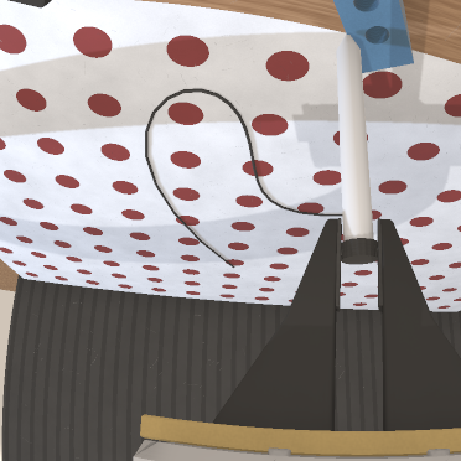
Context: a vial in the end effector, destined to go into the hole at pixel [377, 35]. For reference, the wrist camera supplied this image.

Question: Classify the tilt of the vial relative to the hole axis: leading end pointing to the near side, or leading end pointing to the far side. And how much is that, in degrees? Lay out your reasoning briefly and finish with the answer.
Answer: If it were straight, the vial would be seen about 41° from end-on
It's seen about 46° from end-on
Its tail end leans 46 - 41 = 5° to the far side, so its leading end points to the near side
Answer: 5° to the near side

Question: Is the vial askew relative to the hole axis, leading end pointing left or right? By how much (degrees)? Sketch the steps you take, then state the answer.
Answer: Leading end at x=347, y=36
50 mm back along its center line: x=353, y=148
If it were straight, that would be at x=351, y=140
The difference has a component of 1.6 px right
At about 3.15 px/mm, that's 1.6 / 3.15 = 0.5 mm
Its tail end leans asin(0.5 / 50) = 1° that way, so its leading end points left
Answer: 1° left

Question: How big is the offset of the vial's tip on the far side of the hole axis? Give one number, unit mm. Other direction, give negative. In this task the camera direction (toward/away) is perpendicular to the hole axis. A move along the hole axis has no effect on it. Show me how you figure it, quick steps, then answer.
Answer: Leading end at x=347, y=36, hole at x=377, y=35
Gap along the axis ≈ 3.0 mm
Pushed straight in, it lands at x=347, y=31
Its miss has a component of 5.5 px to the near side
Scale that way ≈ 1.9 px/mm
Offset = 5.5 / 1.9 = 2.9 mm
Answer: -2.9

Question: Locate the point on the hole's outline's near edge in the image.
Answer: x=377, y=25

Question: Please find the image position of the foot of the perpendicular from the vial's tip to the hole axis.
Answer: x=377, y=40
